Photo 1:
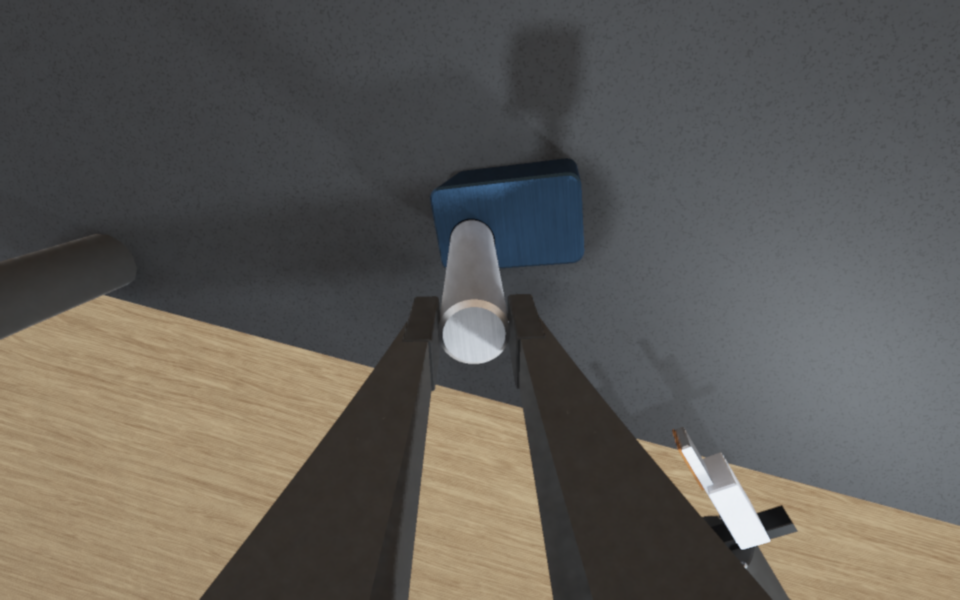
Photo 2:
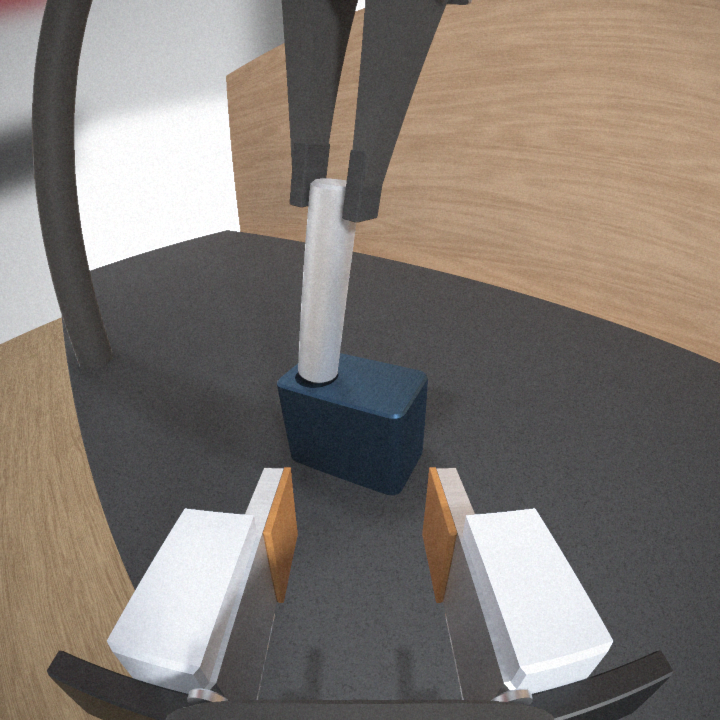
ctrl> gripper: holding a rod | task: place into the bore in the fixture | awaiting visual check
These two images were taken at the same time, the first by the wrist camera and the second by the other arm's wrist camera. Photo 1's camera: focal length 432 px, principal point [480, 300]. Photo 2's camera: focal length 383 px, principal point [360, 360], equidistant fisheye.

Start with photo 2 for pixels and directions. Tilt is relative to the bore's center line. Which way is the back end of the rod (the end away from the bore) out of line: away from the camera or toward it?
Toward it
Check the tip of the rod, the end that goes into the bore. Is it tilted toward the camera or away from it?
Away from it
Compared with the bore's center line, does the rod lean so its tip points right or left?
left
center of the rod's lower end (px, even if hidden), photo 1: [471, 240]
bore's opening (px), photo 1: [472, 241]
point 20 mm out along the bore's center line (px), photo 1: [466, 251]
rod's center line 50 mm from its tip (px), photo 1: [472, 266]
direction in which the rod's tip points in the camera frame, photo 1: [-0.02, -0.40, 0.92]
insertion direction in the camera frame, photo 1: [0.17, -0.41, 0.89]
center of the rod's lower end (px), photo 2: [317, 372]
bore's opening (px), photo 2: [316, 375]
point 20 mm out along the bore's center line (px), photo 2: [313, 349]
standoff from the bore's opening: 2.4 mm
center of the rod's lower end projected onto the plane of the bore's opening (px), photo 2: [318, 375]
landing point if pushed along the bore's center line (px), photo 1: [472, 239]
